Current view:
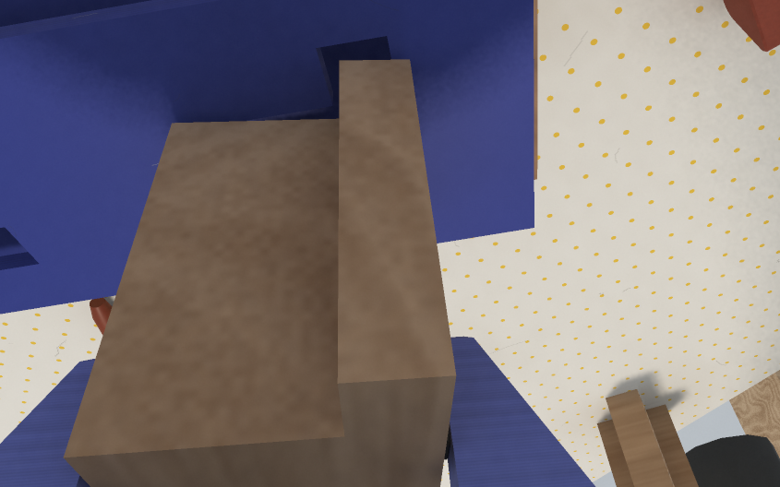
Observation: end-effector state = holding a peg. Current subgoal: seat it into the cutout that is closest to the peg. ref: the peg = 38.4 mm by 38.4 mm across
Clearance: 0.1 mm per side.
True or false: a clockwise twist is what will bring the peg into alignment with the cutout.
False

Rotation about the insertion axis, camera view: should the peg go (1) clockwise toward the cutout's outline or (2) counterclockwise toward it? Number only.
2

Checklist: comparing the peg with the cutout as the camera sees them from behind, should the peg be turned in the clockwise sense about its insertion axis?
No
